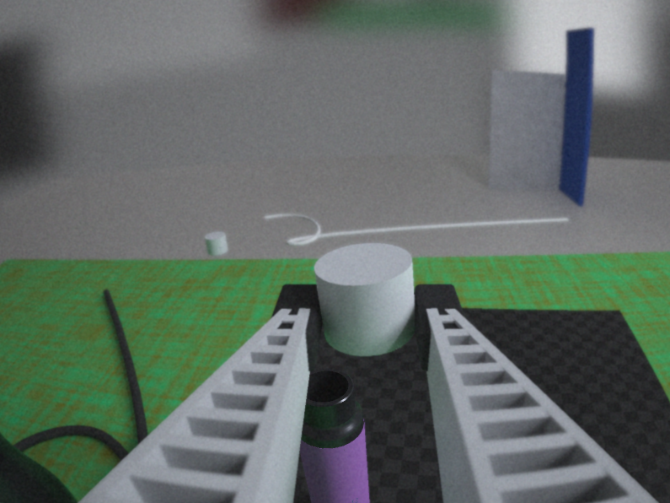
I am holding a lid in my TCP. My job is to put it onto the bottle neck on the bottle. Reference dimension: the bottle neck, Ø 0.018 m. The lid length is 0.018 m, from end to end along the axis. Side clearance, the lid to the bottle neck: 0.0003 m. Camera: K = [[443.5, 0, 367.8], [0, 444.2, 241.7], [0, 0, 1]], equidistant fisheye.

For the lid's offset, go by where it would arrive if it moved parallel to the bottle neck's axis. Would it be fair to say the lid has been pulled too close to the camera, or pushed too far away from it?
pulled
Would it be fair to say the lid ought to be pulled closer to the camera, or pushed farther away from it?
pushed
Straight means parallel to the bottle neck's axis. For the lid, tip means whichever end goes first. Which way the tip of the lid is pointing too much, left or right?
It points too much to the right.
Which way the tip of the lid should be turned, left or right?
It should be turned to the left.
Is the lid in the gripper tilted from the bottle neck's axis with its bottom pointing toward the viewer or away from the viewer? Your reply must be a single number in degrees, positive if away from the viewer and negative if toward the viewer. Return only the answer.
-1
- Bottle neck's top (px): (324, 386)
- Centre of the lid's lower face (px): (370, 329)
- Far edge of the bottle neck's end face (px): (324, 367)
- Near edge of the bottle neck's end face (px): (325, 405)
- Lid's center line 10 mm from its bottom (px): (366, 293)
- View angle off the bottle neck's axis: 49°
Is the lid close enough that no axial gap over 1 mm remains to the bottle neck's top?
No
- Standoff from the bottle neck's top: 30 mm
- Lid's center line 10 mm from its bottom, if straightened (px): (368, 293)
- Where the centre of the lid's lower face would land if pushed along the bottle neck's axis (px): (373, 416)
